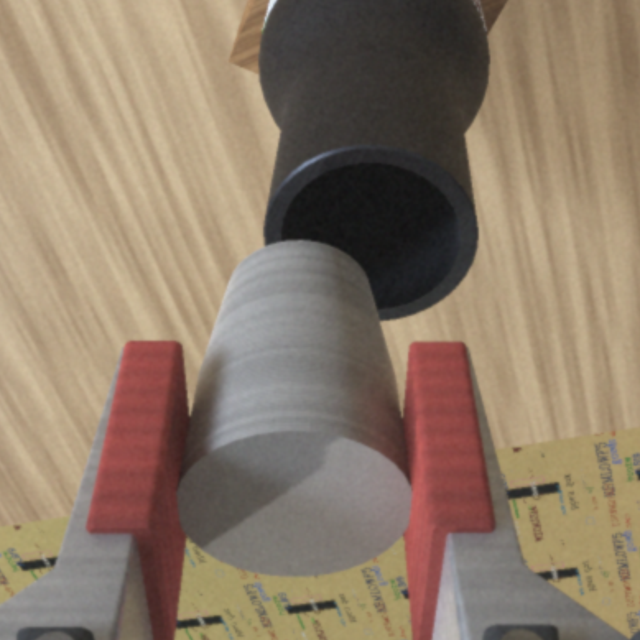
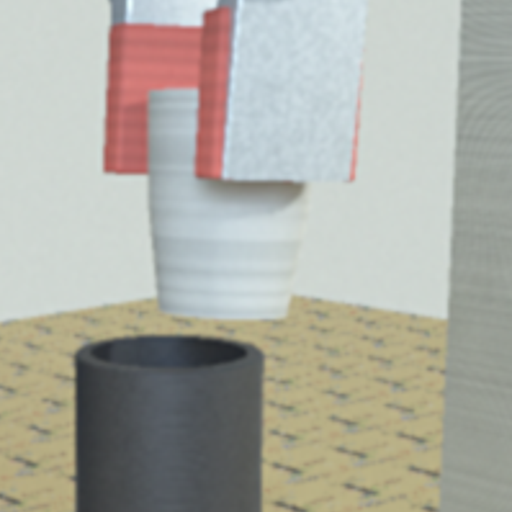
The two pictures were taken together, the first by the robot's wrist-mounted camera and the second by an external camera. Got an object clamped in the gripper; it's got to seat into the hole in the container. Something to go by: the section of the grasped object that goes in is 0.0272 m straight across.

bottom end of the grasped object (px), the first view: (299, 295)
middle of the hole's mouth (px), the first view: (370, 239)
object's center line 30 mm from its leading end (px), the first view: (295, 457)
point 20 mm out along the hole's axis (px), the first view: (369, 322)
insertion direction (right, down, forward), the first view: [0.04, -0.52, 0.85]
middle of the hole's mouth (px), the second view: (168, 351)
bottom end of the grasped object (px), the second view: (221, 312)
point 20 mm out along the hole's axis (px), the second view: (168, 241)
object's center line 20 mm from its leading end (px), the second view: (228, 196)
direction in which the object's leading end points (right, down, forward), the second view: [-0.02, 0.99, 0.14]
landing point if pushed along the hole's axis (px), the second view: (221, 360)
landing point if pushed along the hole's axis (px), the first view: (302, 262)
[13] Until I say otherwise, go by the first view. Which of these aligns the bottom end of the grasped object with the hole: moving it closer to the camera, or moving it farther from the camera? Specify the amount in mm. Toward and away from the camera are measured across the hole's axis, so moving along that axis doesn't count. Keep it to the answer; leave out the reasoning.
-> closer, 5 mm
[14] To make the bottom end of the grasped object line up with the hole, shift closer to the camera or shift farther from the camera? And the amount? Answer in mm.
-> closer, 5 mm
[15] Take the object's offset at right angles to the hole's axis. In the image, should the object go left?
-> No
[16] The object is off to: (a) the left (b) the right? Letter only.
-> a
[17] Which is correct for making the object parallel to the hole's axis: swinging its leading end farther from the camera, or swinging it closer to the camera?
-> farther
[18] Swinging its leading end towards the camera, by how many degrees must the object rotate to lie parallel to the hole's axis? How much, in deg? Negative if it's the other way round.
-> -4.5
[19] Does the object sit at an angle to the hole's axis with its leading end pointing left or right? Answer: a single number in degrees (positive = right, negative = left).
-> -3.5
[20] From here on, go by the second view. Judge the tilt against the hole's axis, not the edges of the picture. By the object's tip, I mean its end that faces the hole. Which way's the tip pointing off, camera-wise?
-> Toward the camera.
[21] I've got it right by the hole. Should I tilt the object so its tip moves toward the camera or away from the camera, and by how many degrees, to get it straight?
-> Tip away from the camera, 5.1°
